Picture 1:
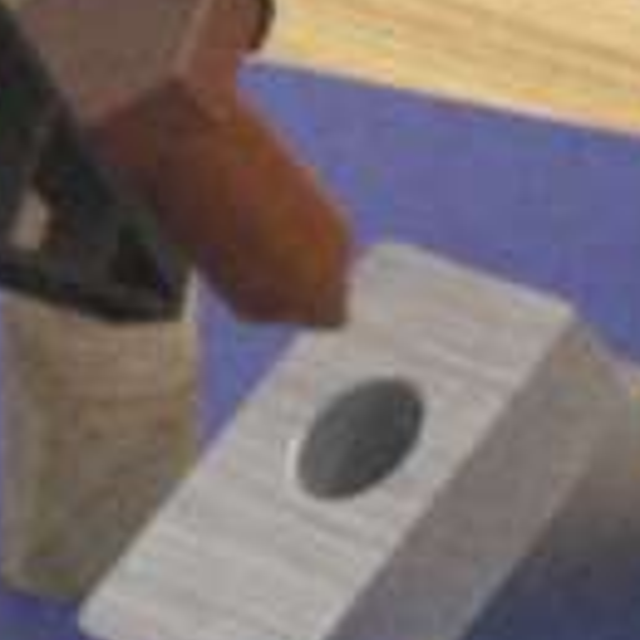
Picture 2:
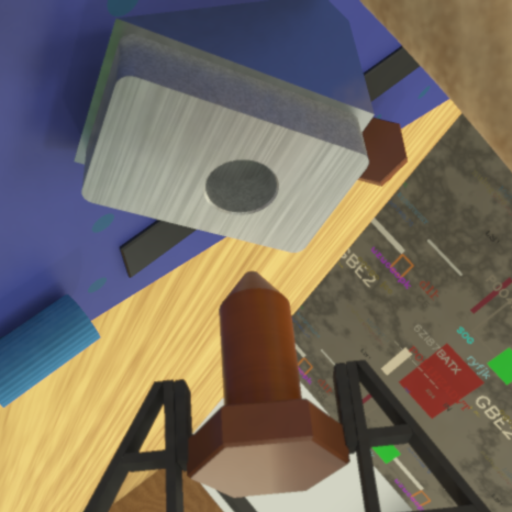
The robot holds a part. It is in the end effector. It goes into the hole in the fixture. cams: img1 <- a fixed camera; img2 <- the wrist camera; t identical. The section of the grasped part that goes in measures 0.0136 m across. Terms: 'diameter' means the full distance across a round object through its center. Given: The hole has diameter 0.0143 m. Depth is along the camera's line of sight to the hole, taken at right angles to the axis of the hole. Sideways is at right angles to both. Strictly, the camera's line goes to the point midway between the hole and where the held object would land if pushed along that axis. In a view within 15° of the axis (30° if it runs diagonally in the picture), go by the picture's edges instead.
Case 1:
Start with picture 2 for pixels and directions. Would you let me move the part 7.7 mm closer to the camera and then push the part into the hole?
Yes. It's already straight, so go ahead.
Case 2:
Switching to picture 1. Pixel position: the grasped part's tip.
[335, 319]
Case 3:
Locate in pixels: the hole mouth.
[356, 438]
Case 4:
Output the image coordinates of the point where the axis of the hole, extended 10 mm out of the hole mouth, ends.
[301, 375]
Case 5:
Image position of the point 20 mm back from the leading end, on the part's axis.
[218, 184]
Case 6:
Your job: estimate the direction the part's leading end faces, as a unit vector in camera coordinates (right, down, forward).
[0.45, 0.56, 0.69]
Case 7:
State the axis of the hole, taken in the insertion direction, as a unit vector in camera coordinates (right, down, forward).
[0.45, 0.56, 0.69]
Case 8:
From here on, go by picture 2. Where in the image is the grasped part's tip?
[251, 275]
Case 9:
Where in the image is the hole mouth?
[241, 188]
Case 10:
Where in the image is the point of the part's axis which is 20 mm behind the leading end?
[259, 363]
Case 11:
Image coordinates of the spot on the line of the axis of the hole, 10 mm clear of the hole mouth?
[244, 226]
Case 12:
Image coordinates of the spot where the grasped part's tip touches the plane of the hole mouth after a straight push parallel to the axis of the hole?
[246, 215]
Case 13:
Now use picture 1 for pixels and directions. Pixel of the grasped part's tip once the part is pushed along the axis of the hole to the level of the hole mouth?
[424, 423]
